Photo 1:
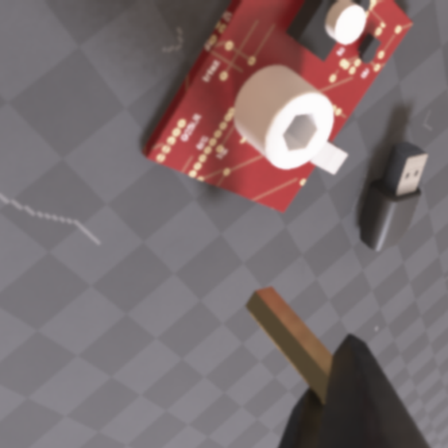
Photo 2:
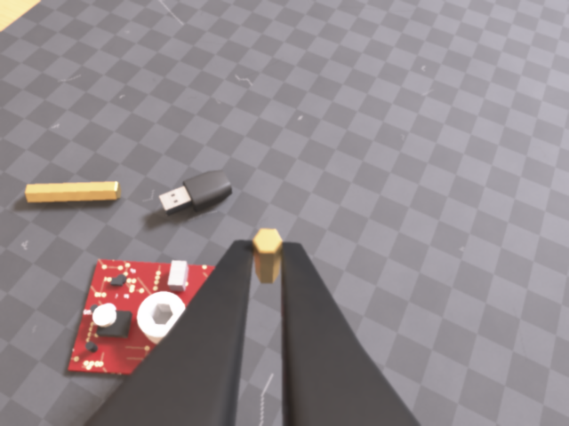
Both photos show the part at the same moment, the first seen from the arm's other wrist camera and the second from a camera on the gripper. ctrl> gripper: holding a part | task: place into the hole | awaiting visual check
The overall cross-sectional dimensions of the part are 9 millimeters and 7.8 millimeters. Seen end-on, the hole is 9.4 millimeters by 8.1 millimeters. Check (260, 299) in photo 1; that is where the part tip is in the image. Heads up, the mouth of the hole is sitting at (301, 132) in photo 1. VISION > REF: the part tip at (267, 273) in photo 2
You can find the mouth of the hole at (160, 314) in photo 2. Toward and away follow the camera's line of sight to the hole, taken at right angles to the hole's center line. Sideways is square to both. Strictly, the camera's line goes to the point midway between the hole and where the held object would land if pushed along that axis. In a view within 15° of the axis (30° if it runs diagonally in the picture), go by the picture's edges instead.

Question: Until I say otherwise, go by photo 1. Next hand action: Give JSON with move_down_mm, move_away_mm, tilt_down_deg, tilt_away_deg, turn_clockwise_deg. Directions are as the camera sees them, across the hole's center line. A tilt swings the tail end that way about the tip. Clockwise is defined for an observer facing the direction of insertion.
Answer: {"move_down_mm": -32.6, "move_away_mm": -26.1, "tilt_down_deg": -1, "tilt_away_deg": 7, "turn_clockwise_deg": 1}
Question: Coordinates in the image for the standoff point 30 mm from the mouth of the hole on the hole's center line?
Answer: (399, 213)
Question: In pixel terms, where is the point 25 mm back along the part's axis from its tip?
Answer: (317, 367)
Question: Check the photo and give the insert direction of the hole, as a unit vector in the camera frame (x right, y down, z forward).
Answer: [-0.63, -0.63, 0.46]
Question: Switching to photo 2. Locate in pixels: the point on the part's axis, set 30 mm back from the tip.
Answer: (267, 249)
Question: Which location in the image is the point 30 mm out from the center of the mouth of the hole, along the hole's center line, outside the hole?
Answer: (142, 285)
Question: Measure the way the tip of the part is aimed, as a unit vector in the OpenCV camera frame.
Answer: [-0.03, 0.39, 0.92]
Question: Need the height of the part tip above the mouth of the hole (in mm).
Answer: 3 mm
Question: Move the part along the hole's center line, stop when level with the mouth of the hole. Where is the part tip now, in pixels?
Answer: (266, 277)
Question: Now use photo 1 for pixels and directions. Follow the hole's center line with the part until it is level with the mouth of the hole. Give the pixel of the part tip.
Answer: (252, 290)
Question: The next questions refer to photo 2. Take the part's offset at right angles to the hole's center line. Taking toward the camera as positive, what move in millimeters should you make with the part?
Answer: 3 mm
